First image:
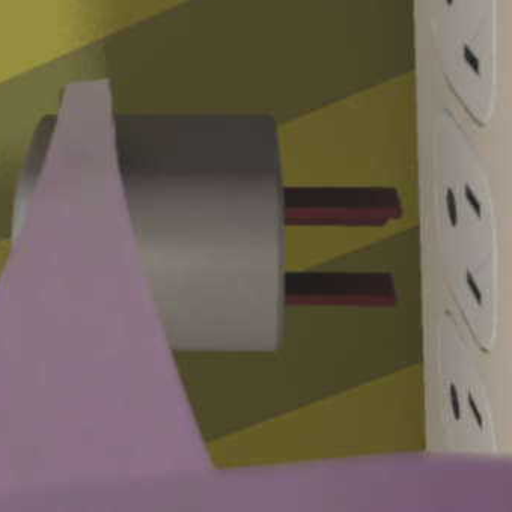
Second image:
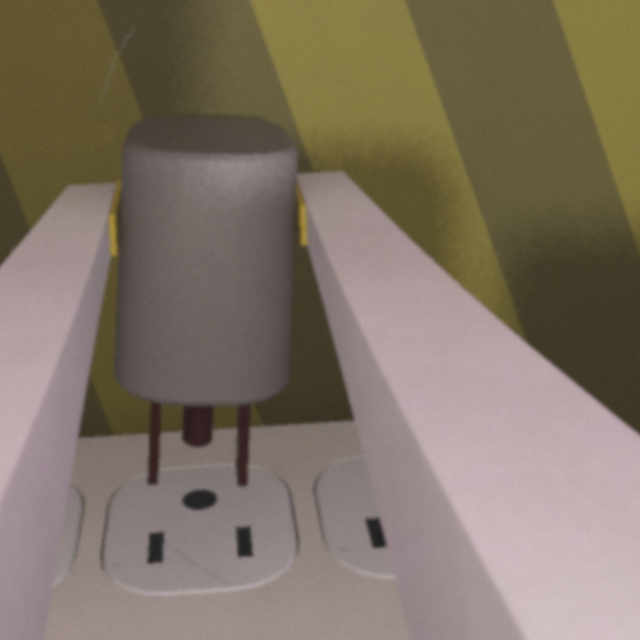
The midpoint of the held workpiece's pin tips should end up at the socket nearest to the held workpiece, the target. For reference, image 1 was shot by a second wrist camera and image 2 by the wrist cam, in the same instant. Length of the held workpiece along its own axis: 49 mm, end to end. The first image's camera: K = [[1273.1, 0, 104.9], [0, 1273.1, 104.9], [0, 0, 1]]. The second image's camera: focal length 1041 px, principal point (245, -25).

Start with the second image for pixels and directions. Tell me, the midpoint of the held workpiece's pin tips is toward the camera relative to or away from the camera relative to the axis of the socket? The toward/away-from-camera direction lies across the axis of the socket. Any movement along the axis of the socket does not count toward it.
away
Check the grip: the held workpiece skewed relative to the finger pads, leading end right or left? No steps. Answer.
left
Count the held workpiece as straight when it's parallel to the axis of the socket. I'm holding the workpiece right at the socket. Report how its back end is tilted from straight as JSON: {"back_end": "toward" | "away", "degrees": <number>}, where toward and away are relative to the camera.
{"back_end": "away", "degrees": 5}
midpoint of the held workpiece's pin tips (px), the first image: (392, 228)
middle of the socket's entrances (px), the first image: (462, 226)
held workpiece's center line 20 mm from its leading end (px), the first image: (242, 227)
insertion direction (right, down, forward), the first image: [0.99, -0.11, -0.04]
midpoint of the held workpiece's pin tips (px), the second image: (197, 459)
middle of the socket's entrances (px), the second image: (199, 522)
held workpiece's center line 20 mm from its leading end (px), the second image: (202, 326)
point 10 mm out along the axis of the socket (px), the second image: (197, 458)
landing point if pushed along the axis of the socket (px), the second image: (199, 517)
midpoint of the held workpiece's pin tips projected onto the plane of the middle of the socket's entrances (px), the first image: (460, 221)
